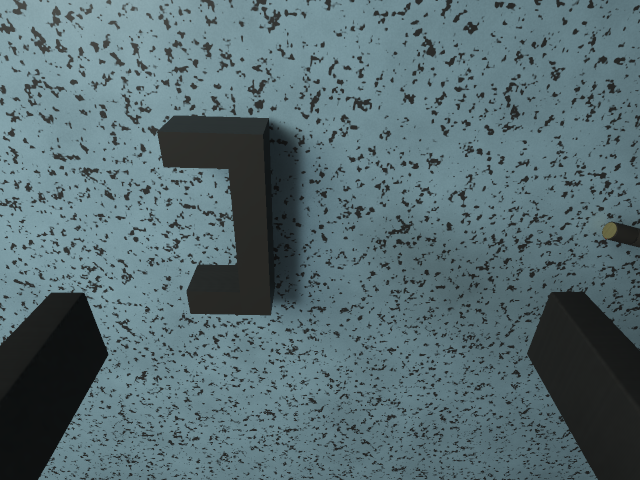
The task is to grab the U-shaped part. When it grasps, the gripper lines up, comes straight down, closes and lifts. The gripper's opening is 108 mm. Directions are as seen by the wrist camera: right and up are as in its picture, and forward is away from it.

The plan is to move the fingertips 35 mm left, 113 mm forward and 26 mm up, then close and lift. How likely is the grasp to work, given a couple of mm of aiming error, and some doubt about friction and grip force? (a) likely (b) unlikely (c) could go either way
a
